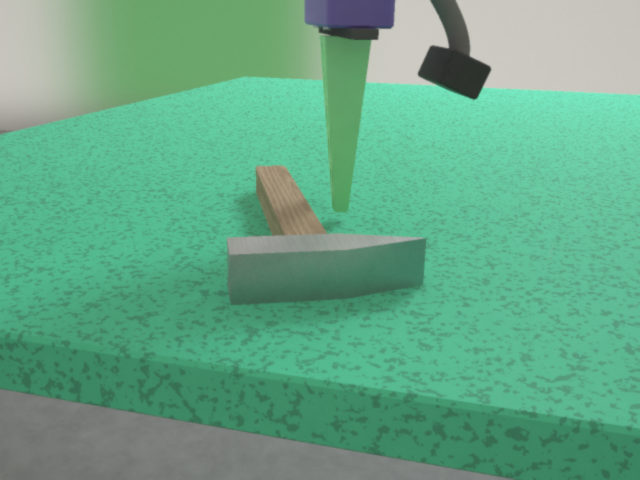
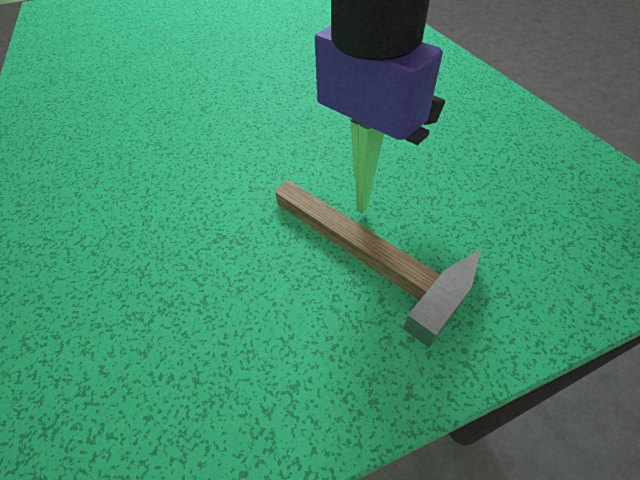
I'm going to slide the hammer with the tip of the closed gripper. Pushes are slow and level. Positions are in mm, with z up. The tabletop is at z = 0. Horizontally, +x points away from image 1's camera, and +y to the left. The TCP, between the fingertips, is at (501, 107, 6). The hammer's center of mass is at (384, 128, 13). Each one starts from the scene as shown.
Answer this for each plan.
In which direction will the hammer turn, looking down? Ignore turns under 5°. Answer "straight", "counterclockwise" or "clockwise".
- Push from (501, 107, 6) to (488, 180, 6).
counterclockwise
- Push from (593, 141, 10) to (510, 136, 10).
straight
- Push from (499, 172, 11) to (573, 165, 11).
straight
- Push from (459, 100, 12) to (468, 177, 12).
counterclockwise
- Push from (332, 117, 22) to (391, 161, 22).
clockwise
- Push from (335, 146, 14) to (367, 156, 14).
clockwise
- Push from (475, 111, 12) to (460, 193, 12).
counterclockwise
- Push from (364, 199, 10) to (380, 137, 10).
straight
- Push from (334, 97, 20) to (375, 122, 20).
straight
